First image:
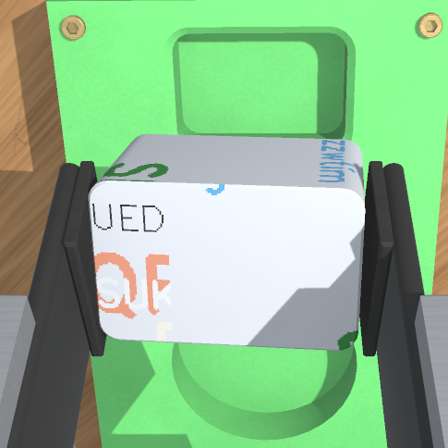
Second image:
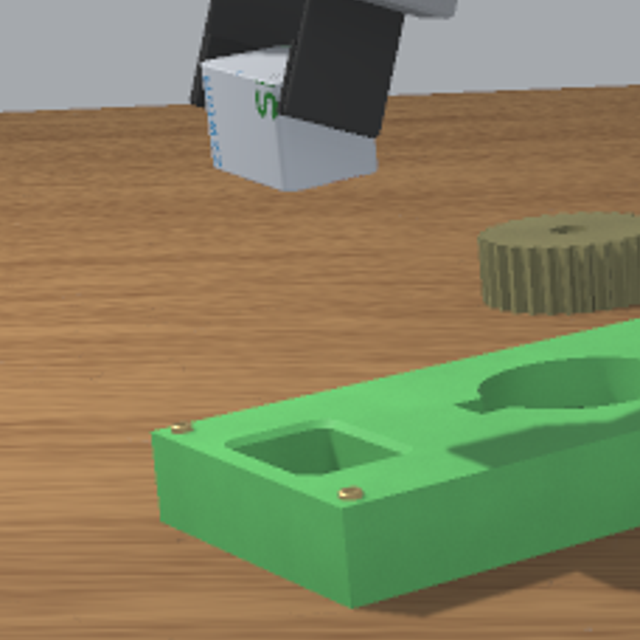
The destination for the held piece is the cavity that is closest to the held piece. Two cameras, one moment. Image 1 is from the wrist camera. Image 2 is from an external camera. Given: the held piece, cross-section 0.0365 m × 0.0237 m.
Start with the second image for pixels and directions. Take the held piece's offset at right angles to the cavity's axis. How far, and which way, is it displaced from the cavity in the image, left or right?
1.0 mm right
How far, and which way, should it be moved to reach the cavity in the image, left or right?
1.0 mm left
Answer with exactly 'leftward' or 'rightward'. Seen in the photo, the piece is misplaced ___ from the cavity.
rightward
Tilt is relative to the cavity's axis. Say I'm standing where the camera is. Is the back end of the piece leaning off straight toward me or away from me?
Toward
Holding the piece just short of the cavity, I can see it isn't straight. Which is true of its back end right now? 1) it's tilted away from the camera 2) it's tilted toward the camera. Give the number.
2
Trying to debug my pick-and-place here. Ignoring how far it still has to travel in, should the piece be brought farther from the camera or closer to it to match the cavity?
Closer
